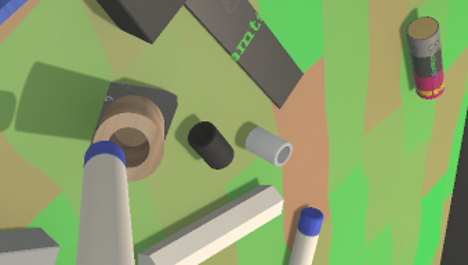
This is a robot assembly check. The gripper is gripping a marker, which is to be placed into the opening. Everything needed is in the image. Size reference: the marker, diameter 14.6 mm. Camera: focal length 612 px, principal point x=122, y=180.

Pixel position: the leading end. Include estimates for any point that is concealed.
x=104, y=158
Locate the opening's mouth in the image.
x=128, y=147
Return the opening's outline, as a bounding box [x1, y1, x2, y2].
[107, 127, 149, 167]
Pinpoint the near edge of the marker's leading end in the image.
x=108, y=142
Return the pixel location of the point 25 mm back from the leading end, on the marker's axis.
x=104, y=187
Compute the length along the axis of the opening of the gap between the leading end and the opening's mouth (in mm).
2.9
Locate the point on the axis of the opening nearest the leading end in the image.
x=128, y=150
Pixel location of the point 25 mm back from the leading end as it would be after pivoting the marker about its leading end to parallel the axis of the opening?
x=97, y=181
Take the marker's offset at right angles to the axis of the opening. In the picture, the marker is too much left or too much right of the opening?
Too much left
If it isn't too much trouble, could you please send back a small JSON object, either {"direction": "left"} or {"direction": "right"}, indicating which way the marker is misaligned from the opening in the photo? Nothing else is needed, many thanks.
{"direction": "left"}
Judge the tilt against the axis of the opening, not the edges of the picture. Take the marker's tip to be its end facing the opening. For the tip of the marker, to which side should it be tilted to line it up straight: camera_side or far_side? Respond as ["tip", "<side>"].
["tip", "far_side"]
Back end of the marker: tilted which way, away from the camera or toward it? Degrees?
Away from the camera, 2.9°
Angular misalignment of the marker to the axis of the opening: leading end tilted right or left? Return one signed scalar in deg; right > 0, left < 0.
-6.3
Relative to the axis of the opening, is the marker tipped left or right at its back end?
Right
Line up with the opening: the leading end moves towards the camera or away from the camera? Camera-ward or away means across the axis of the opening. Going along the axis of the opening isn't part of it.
Towards
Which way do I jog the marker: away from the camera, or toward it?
toward
